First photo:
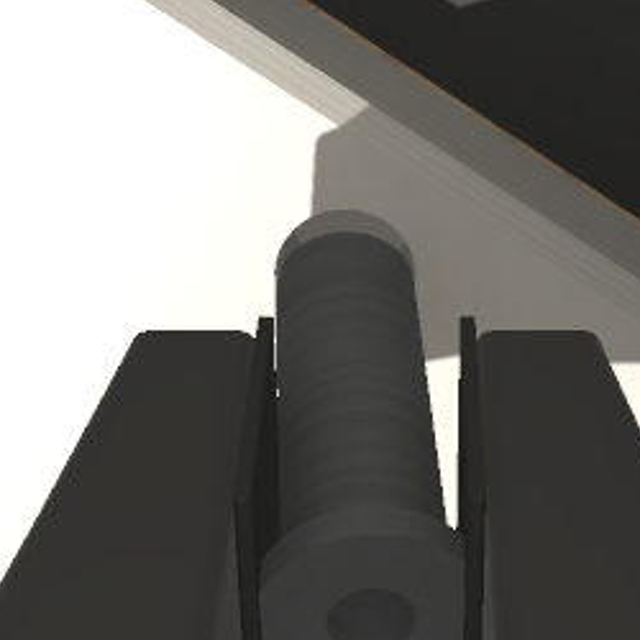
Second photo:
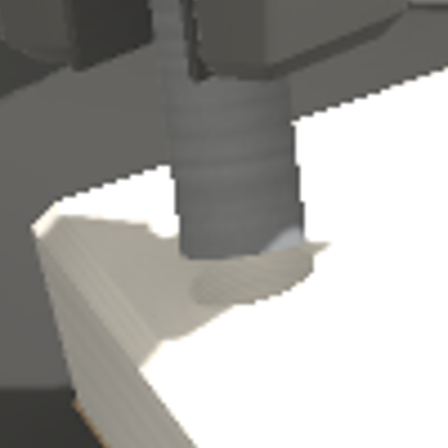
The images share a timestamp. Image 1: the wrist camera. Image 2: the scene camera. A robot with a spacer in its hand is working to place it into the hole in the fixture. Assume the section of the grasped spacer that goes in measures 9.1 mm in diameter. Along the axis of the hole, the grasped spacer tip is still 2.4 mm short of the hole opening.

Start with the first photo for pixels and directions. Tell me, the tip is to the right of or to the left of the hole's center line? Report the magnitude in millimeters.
0 mm
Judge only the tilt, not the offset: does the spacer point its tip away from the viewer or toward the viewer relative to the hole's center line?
Toward
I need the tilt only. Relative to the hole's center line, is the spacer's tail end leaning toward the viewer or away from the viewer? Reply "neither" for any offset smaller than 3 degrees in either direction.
Away
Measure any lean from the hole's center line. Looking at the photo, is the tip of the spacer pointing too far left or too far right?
It's pointing too far left.
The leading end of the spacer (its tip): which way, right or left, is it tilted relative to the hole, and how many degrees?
Left, 6°
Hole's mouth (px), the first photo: [345, 276]
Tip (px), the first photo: [344, 289]
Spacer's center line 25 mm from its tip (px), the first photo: [367, 567]
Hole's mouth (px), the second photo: [252, 277]
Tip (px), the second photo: [244, 247]
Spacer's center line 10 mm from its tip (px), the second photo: [227, 107]
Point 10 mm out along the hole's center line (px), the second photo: [220, 150]
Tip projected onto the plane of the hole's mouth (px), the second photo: [252, 277]
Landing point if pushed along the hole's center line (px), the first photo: [345, 276]
